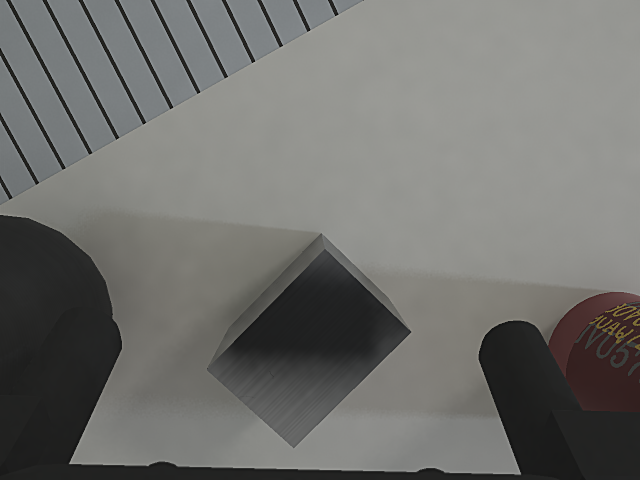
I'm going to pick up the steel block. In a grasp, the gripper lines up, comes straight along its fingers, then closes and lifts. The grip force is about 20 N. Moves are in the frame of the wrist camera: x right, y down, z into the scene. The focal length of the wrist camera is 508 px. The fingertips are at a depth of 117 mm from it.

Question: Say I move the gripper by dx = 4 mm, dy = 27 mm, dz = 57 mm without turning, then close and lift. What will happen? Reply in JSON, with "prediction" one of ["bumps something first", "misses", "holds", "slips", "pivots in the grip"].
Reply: {"prediction": "slips"}

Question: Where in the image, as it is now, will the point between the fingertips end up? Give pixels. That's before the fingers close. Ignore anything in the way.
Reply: (320, 383)

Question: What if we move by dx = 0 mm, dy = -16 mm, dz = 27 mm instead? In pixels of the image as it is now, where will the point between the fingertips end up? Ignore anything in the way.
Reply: (305, 261)

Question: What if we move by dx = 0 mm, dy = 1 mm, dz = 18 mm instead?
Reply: (304, 326)
